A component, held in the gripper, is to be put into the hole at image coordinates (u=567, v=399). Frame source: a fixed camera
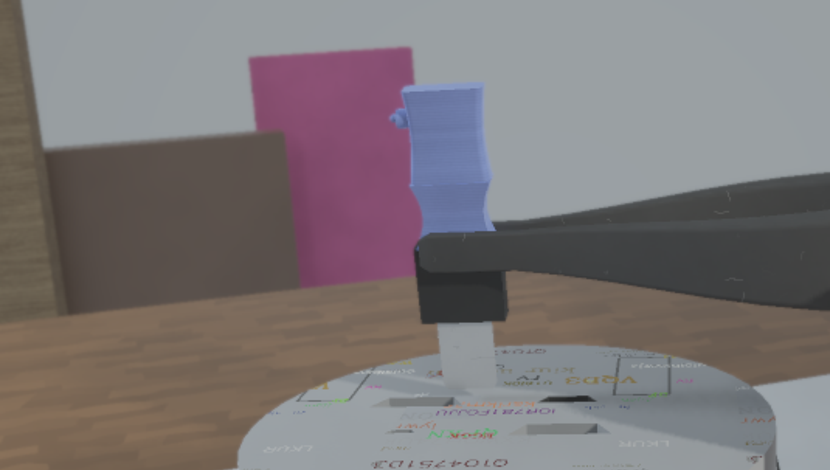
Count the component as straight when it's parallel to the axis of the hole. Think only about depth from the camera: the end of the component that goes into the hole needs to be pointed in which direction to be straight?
Toward the camera

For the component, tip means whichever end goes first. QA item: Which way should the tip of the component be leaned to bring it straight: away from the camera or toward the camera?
The tip should be leaned 7° toward the camera.

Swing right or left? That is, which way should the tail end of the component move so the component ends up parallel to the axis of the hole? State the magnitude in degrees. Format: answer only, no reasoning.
right, 1°

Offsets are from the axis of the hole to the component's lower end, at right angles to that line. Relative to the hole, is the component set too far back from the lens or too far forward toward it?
Too far back from the lens, 4 mm.

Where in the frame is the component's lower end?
[471, 386]

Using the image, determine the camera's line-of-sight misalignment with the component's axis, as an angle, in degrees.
65°

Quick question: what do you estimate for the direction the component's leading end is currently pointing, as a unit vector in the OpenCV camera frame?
[0.07, 0.94, 0.33]

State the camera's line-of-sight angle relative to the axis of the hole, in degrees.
71°

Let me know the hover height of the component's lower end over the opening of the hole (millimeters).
3 mm

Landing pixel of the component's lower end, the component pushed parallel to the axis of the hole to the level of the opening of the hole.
[472, 398]
